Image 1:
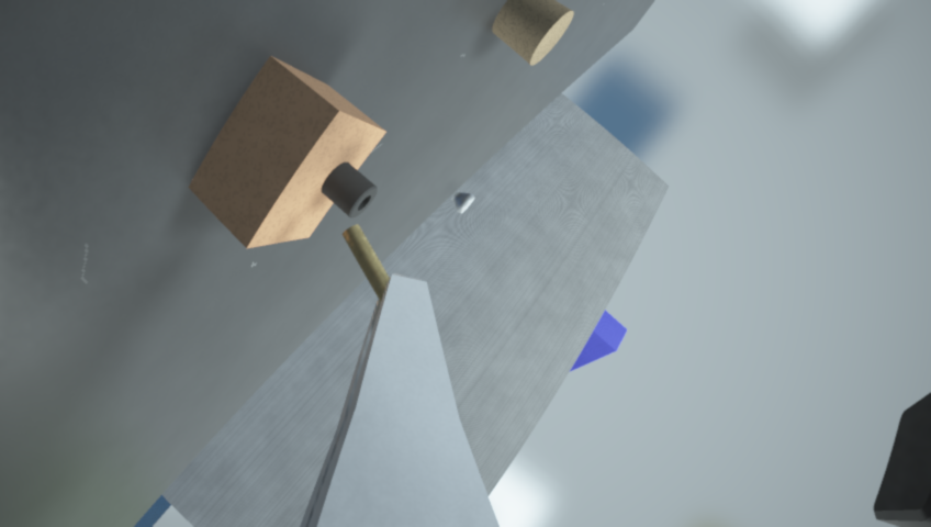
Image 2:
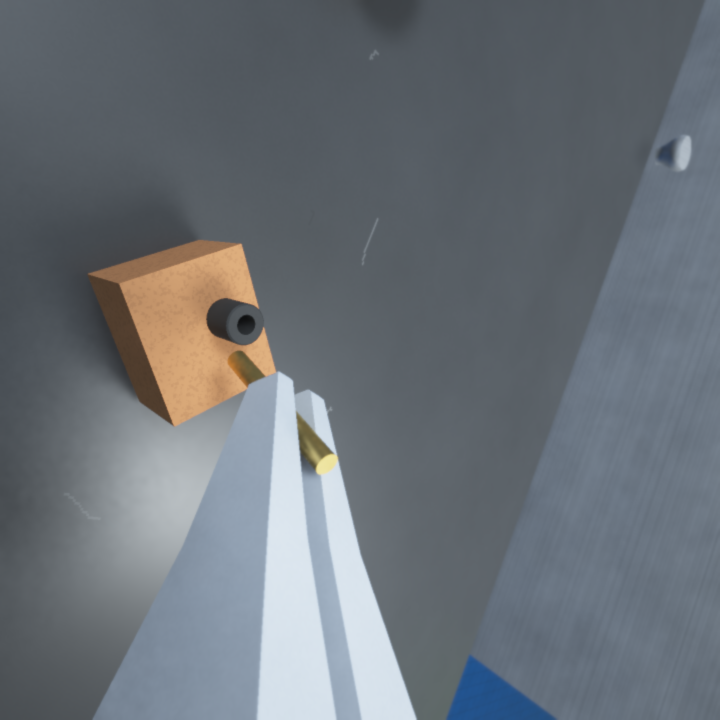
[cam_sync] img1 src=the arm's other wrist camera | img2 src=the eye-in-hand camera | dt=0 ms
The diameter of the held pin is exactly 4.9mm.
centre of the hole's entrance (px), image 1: (364, 203)
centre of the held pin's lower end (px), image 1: (350, 230)
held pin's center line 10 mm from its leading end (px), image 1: (370, 264)
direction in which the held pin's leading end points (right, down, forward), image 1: [-0.52, -0.84, 0.11]
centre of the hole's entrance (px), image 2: (246, 324)
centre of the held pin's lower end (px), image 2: (236, 359)
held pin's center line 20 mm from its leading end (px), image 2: (276, 405)
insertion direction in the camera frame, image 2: [-0.68, -0.21, 0.71]
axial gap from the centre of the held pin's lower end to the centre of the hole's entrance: 3.3 mm
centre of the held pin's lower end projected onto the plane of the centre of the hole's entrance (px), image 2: (230, 356)
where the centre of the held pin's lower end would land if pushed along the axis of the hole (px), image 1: (341, 221)
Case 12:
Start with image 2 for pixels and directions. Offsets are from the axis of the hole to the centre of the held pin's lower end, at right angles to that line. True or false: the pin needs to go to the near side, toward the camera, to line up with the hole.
False
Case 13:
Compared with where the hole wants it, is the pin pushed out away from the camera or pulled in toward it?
Pulled in
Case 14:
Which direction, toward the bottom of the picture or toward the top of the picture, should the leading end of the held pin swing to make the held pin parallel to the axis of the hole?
down
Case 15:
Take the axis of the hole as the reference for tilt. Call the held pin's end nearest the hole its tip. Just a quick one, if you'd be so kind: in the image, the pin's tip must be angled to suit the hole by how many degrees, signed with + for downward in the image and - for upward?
+18.0°
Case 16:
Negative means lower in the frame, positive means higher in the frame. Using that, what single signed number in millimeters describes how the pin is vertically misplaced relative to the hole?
-8.7 mm
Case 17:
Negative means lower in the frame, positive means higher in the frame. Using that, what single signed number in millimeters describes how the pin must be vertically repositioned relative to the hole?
+8.7 mm
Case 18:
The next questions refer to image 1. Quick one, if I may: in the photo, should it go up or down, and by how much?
Up, 7.4 mm
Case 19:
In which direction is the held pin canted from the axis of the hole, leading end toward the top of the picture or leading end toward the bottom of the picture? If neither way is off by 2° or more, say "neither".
up
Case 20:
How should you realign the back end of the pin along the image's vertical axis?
Tilt it up
